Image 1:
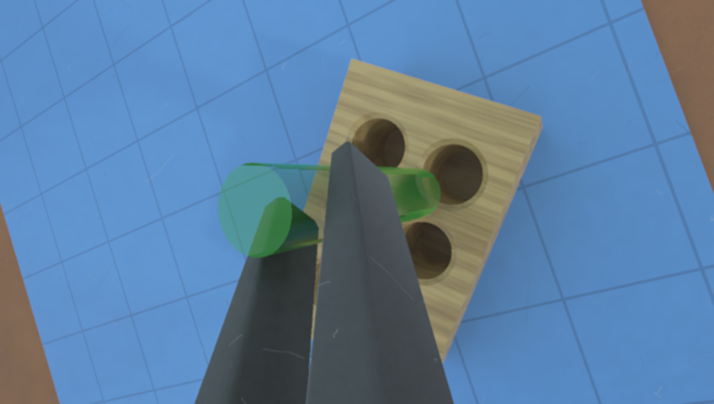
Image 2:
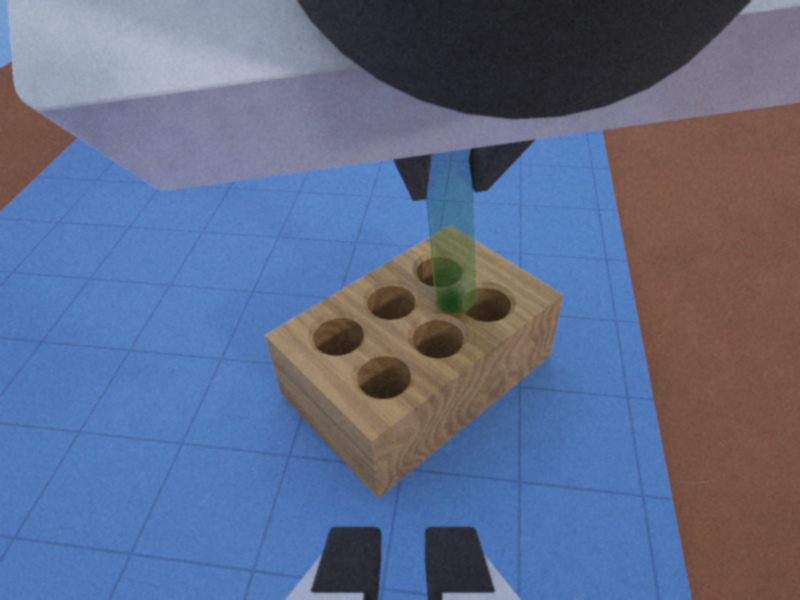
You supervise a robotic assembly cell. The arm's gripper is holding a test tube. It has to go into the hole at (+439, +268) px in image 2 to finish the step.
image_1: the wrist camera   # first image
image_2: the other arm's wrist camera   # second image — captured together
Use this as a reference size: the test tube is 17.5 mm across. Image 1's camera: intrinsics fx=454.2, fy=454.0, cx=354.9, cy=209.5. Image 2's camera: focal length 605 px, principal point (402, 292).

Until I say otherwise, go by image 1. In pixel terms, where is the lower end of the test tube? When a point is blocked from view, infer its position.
(417, 193)
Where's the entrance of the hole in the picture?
(375, 147)
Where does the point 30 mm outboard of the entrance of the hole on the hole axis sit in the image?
(340, 142)
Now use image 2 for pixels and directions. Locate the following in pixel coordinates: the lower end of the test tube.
(456, 300)
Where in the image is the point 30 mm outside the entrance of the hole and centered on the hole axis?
(440, 214)
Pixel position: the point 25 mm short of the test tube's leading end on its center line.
(453, 254)
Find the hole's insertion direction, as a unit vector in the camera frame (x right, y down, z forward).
[0.03, 0.72, 0.69]
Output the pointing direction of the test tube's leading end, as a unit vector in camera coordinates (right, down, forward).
[0.10, 0.76, 0.65]
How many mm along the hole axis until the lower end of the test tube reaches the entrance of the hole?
0.8 mm
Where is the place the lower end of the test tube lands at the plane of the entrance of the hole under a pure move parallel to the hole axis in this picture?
(455, 302)
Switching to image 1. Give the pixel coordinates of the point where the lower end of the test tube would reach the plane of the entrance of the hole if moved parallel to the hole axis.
(417, 193)
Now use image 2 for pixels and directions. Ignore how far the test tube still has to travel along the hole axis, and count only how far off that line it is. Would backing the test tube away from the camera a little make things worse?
No
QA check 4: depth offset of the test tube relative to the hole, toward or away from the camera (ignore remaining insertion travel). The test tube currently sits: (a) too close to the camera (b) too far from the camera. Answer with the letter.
a
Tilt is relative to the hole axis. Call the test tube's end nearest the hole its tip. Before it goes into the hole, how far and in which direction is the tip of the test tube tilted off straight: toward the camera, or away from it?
3° toward the camera
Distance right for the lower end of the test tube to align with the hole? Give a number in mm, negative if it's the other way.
-7.7
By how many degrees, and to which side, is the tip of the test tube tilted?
4° to the right
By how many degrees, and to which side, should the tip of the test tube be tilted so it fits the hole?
4° to the left
